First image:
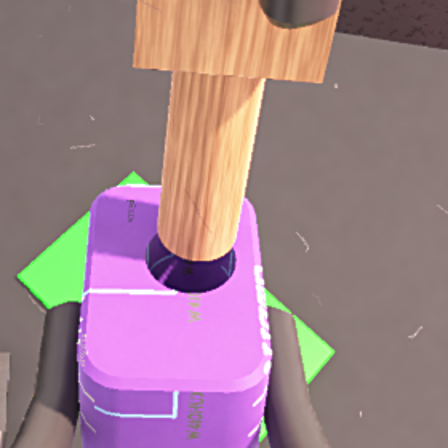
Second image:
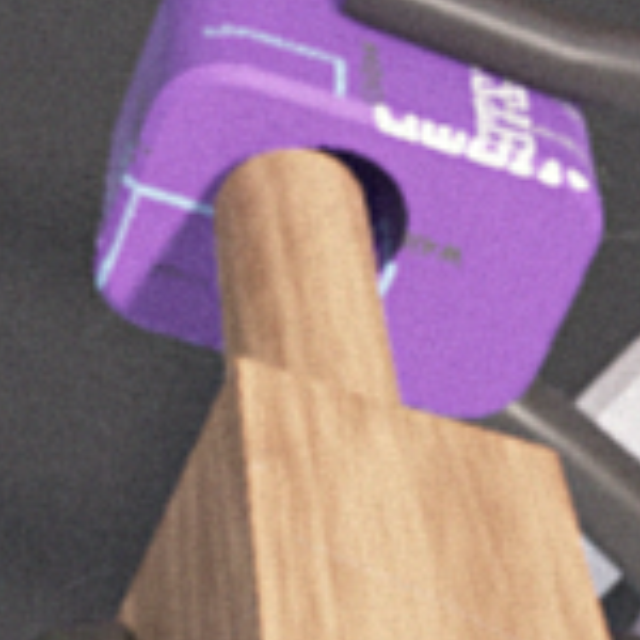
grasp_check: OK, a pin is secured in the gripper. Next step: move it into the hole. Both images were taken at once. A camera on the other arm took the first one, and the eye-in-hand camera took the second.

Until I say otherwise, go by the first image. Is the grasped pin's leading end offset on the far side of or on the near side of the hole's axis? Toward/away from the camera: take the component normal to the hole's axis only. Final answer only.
far side
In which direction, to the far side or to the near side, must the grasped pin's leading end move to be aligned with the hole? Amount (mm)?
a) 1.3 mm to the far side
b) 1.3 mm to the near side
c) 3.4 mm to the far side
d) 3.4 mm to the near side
d
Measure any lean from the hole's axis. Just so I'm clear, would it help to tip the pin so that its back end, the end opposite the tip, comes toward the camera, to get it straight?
No
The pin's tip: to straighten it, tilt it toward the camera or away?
Toward, by 4°.
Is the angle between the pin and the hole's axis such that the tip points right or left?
left
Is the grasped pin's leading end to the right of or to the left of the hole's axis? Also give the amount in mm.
0.6 mm right
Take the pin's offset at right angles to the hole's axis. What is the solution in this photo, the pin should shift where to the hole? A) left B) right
A
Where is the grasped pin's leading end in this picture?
[196, 228]
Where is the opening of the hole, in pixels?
[190, 257]
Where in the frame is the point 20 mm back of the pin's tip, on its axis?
[210, 130]
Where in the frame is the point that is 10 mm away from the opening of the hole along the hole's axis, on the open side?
[193, 207]
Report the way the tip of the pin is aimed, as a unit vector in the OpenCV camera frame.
[-0.05, 0.79, 0.61]
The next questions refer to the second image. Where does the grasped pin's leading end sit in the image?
[288, 214]
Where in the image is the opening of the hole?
[324, 219]
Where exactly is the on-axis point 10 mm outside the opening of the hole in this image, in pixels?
[325, 291]
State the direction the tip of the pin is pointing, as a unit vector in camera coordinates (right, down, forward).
[-0.04, -0.41, 0.91]
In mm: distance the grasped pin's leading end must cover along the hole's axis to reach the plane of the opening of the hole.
2.4 mm
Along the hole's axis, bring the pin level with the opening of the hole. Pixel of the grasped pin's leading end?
[288, 197]
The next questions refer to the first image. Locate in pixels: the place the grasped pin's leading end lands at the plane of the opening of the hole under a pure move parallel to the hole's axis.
[196, 240]
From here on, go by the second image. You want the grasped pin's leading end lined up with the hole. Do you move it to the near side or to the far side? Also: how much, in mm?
1.9 mm to the far side
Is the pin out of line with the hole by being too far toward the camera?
Yes
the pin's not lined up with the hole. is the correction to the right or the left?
to the right
